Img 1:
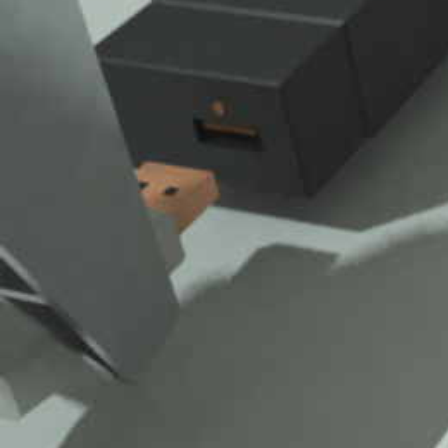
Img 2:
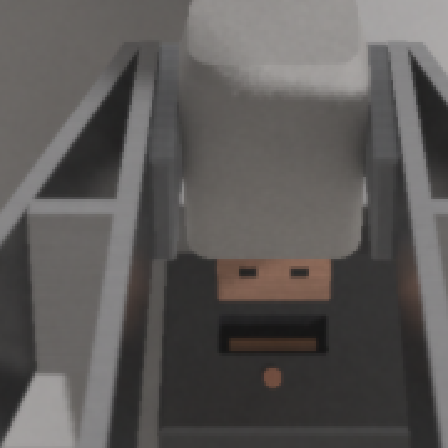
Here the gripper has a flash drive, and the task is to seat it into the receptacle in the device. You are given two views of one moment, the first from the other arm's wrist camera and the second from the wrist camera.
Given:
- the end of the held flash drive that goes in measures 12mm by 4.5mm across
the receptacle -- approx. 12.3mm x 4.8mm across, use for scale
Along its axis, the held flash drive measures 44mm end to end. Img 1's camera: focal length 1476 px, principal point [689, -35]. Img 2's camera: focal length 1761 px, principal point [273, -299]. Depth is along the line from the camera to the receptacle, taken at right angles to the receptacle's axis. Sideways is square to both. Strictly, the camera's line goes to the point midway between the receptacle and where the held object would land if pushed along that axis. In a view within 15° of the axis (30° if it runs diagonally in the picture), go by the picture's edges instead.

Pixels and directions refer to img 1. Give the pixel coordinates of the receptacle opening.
[227, 135]
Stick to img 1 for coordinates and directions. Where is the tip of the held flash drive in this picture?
[183, 178]
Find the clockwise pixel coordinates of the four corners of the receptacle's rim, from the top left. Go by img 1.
[191, 117], [257, 128], [264, 153], [198, 143]
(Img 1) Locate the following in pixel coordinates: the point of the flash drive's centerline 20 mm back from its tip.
[94, 263]
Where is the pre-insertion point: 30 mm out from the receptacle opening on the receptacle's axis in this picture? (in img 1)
[99, 258]
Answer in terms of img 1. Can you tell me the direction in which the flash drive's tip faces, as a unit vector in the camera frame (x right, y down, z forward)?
[0.34, -0.47, 0.81]
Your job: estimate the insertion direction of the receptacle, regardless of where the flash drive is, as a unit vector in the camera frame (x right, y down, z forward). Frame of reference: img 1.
[0.34, -0.47, 0.81]
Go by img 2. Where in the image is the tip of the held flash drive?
[273, 281]
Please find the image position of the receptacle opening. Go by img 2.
[272, 334]
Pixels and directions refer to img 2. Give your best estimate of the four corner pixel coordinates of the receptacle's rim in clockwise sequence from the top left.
[218, 314], [327, 314], [328, 354], [217, 354]
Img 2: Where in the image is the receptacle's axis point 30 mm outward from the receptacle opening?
[272, 183]
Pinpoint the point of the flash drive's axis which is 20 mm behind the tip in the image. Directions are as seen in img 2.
[273, 176]
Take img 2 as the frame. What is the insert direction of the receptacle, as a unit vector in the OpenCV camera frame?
[0.00, 0.75, 0.67]
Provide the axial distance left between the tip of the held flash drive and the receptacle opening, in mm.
11.0
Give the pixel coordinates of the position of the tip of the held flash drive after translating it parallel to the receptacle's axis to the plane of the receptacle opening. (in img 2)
[273, 333]
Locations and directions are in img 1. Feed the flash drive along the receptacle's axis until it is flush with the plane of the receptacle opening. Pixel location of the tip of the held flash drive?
[227, 136]
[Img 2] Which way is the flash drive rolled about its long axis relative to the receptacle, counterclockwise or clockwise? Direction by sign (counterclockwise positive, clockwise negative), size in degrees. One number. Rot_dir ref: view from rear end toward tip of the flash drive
0
